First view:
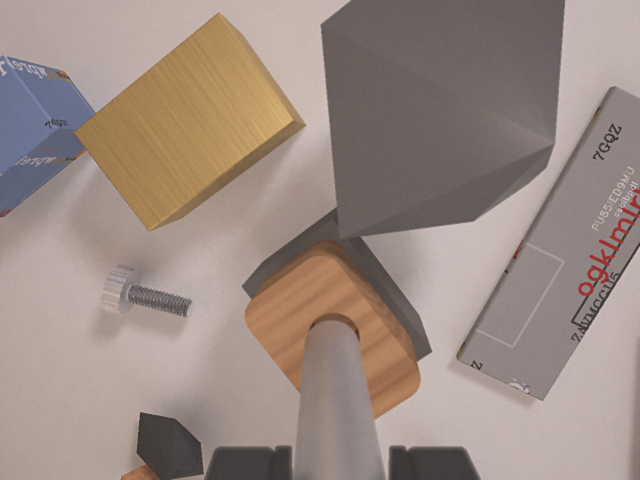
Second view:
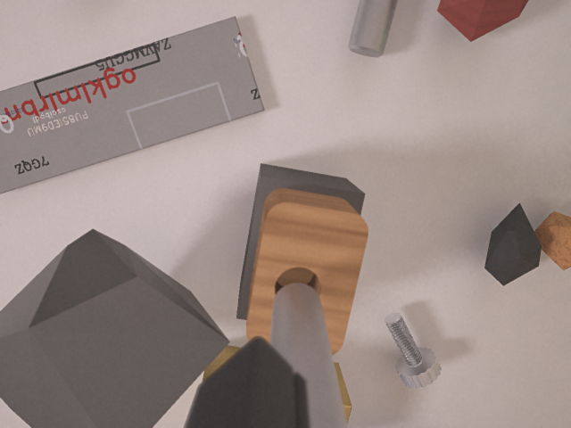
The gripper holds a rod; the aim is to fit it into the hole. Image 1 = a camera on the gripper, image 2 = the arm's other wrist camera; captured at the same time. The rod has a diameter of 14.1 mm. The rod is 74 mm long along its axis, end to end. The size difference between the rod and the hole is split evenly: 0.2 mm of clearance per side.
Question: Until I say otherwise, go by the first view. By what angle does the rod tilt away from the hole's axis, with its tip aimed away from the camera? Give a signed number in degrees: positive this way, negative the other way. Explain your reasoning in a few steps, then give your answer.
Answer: If it were straight, the rod would be seen about 22° from end-on
It's seen about 22° from end-on
Its back end leans 22 - 22 = 0°
So: 0
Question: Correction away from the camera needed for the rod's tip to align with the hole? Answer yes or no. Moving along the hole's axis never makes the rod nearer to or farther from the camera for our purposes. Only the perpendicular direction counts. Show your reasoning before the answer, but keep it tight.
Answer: The first view: tip at [331, 345], hole at [333, 337]
The second view: tip at [296, 305], hole at [297, 289]
Let g be the gap along the axis, d the offset away from the first view's camera, and s the offset to the right in the first view
s ≈ -0.3 mm
In the first view it looks 2.0 mm out along the axis: 0.37 g + 0.93 d = 2.0
In the second view it looks 4.4 mm out along the axis: 0.39 g - 0.37 d - 0.84 s = 4.4
Solving: g = 9.2 mm, d = -1.5 mm
So: Yes
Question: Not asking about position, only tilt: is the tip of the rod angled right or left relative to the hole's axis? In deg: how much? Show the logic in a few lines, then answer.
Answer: Tip at [331, 345]
50 mm back along its center line: [338, 462]
If it were straight, that would be at [314, 463]
The difference has a component of 24.0 px right
At about 6.2 px/mm, that's 24.0 / 6.2 = 3.9 mm
Its back end leans asin(3.9 / 50) = 4° that way, so its tip points left
So: 4° left
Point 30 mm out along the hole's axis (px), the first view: [326, 388]
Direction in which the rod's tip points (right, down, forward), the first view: [0.00, -0.18, 0.98]
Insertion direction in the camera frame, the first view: [0.08, -0.18, 0.98]
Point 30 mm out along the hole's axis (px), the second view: [308, 337]
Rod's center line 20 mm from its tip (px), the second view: [299, 335]
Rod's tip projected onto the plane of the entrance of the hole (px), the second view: [294, 292]
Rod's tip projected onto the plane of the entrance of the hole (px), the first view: [333, 332]
